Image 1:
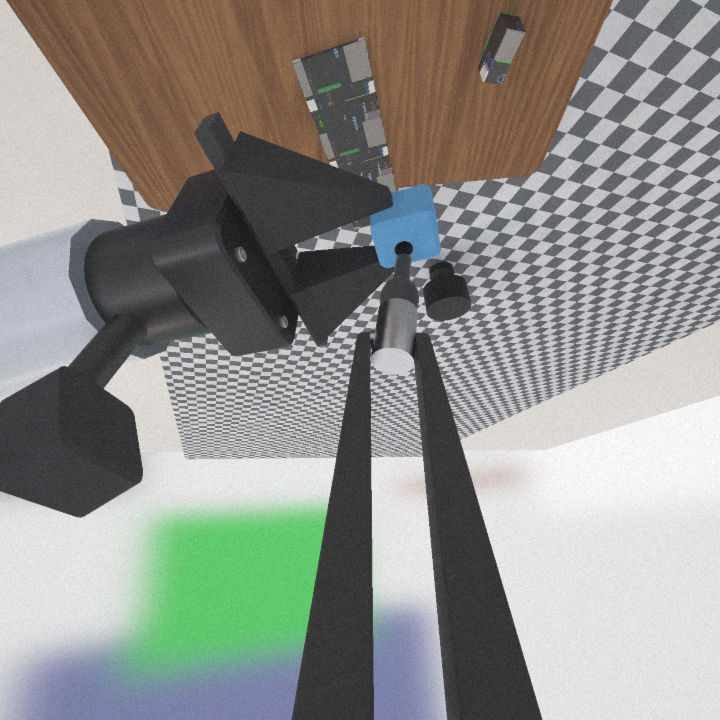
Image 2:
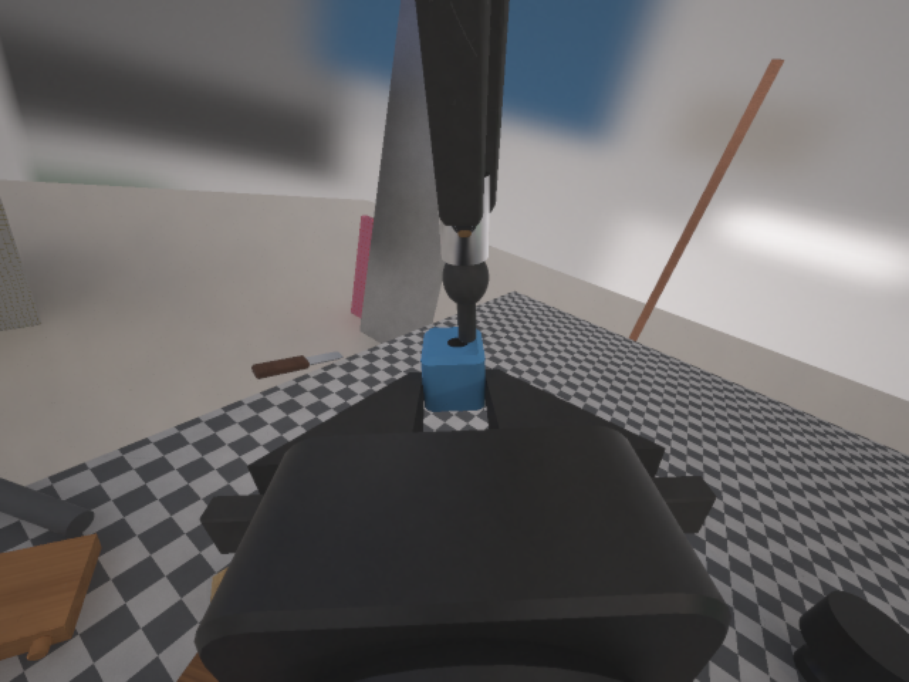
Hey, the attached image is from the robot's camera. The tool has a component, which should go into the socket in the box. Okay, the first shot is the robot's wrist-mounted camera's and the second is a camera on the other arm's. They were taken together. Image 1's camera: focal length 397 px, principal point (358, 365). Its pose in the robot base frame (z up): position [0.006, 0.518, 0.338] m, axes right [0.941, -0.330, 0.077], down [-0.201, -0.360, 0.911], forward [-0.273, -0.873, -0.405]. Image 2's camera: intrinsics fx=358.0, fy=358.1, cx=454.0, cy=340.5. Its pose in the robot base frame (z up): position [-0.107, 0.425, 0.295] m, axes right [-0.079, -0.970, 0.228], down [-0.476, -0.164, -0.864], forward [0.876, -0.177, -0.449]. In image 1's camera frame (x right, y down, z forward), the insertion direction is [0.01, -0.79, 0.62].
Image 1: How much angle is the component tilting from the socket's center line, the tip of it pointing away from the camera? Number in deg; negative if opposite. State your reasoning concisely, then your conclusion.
Tip at (403, 259)
30 mm back along its center line: (397, 319)
If it were straight, that would be at (409, 318)
The difference has a component of 0.0 px closer to the camera
At about 2.24 px/mm, that's 0.0 / 2.24 = 0.0 mm
Its rear end leans asin(0.0 / 30) = 0° that way
=> 0

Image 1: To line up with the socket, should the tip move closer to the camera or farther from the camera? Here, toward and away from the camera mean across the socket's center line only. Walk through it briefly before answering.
Image 1: tip at (403, 259), socket at (403, 249)
Image 2: tip at (467, 337), socket at (457, 342)
Let g be the gap along the axis, d the offset away from image 1's camera, and s the offset to the right in image 1
s ≈ -0.4 mm
In image 1 it looks 3.6 mm out along the axis: 0.58 g + 0.81 d = 3.6
In image 2 it looks 1.3 mm out along the axis: 0.88 g - 0.05 d + 0.48 s = 1.3
Solving: g = 1.9 mm, d = 3.1 mm
=> Closer

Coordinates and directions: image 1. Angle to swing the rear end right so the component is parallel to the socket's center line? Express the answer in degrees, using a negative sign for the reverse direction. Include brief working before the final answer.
Tip at (403, 259)
30 mm back along its center line: (397, 319)
If it were straight, that would be at (409, 318)
The difference has a component of 12.4 px left
At about 3.2 px/mm, that's 12.4 / 3.2 = 3.9 mm
Its rear end leans asin(3.9 / 30) = 7° that way, so its tip points right
=> +7

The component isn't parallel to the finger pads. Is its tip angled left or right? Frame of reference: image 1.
Right
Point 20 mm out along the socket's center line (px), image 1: (407, 286)
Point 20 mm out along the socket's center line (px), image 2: (455, 281)
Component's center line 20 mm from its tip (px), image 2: (465, 279)
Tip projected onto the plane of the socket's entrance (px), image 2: (467, 343)
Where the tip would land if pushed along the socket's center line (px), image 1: (403, 256)

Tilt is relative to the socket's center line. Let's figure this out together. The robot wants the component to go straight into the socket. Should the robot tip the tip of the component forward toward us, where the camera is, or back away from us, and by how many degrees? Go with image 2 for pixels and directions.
Forward toward us, 7 degrees.

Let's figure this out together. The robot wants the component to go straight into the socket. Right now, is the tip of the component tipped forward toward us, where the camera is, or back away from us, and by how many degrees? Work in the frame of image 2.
Back away from us, 7 degrees.

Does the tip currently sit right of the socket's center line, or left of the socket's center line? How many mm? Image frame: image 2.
3.0 mm right

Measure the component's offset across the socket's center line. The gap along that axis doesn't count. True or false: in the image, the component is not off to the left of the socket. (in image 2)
True
